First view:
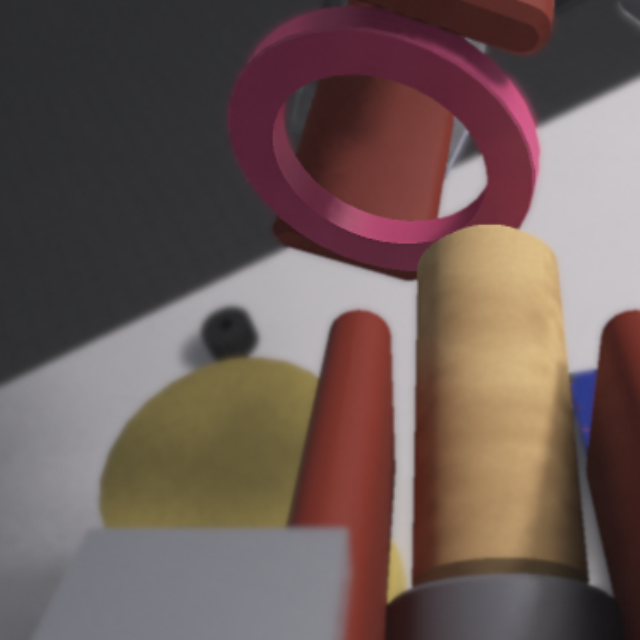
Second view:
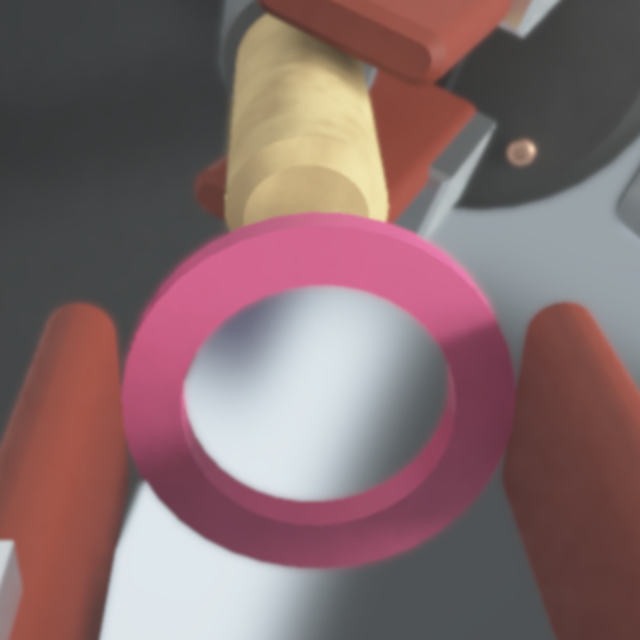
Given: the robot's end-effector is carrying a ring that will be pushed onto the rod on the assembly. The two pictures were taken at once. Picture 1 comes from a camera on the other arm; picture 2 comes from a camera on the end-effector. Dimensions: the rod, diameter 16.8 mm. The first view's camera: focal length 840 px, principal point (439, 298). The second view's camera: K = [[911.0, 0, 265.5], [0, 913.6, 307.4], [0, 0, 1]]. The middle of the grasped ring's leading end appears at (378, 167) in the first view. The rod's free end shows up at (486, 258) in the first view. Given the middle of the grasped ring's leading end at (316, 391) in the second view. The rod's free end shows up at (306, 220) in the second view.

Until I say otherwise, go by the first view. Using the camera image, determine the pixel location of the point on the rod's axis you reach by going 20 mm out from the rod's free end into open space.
(482, 139)
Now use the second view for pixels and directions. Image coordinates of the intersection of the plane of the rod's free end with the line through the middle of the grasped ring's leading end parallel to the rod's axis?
(313, 329)
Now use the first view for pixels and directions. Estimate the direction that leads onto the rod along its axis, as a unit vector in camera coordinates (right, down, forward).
[0.00, 0.82, -0.57]
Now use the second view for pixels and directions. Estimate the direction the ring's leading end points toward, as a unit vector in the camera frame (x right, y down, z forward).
[0.00, -0.41, 0.91]
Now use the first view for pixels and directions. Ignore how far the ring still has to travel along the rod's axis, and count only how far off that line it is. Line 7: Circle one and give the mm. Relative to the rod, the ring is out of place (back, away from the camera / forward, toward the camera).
Forward, toward the camera, 5 mm
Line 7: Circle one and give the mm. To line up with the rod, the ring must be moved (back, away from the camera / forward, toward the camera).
Back, away from the camera, 5 mm
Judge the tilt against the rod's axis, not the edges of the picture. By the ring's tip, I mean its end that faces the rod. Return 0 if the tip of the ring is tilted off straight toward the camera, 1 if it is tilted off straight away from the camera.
0
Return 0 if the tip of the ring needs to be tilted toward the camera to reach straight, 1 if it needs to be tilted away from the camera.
1
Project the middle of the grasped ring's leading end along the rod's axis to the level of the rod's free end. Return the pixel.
(374, 230)
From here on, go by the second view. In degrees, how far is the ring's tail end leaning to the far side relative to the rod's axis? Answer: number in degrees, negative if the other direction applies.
-13
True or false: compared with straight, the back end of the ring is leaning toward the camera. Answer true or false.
true
